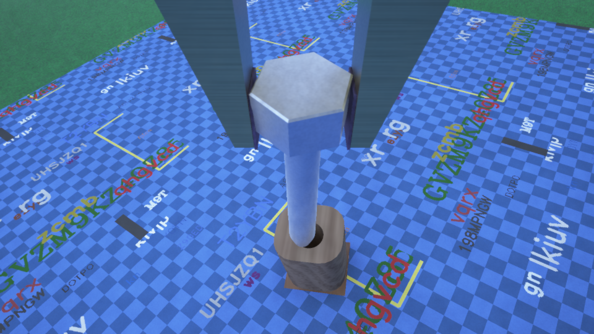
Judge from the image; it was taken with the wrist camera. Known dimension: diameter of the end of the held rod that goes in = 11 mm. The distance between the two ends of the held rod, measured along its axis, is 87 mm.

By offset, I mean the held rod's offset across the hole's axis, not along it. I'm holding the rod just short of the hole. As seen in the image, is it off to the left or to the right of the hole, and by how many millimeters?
To the left, 3.5 mm
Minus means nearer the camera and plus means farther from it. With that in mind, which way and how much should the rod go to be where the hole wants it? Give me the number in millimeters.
+1.5 mm
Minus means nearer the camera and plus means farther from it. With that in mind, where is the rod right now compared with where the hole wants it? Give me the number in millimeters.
-1.5 mm
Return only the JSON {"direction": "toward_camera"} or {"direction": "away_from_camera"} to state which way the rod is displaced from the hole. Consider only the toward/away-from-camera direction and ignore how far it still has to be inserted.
{"direction": "toward_camera"}
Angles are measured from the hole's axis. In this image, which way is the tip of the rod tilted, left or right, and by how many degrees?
Left, 7.4 degrees
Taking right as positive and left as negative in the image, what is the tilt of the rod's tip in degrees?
-7.4°
